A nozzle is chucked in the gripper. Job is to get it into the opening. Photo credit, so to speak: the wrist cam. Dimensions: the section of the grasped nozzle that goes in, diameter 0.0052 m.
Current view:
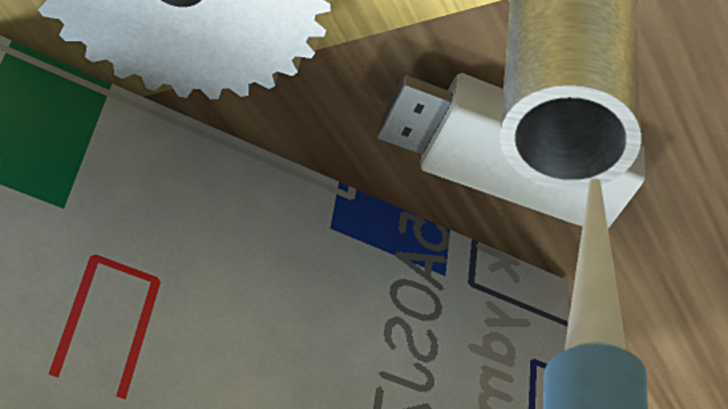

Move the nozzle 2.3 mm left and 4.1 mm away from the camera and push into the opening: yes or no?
Yes. It's already straight, so go ahead.
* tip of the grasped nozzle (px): (595, 182)
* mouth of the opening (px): (570, 140)
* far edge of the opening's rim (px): (570, 180)
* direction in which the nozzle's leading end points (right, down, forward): [0.00, -0.76, 0.65]
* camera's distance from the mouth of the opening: 12.2 cm
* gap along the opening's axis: 9.9 mm
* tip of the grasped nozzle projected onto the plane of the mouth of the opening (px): (595, 108)
